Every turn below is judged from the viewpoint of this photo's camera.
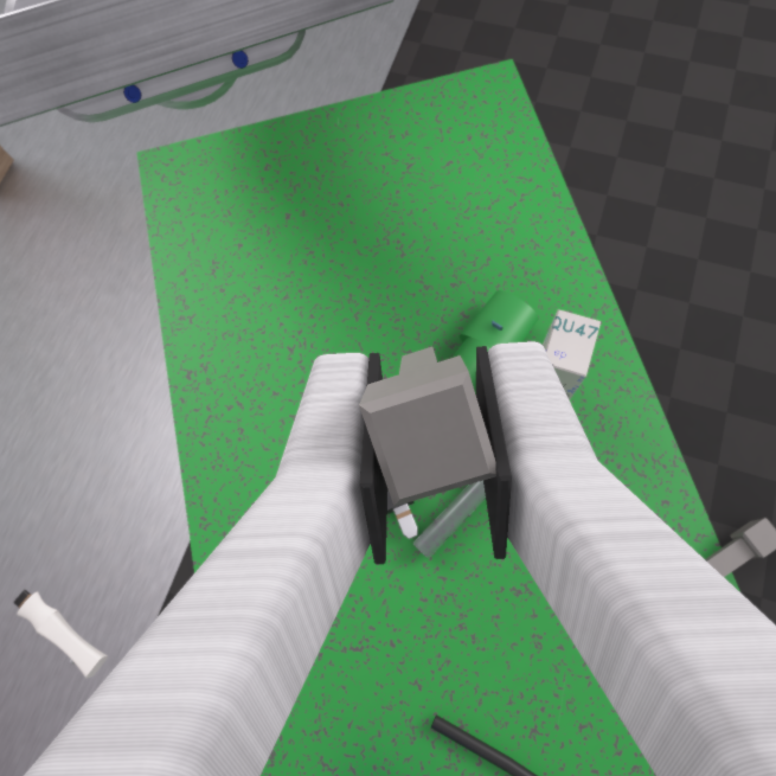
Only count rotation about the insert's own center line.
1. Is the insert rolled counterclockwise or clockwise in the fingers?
Counterclockwise
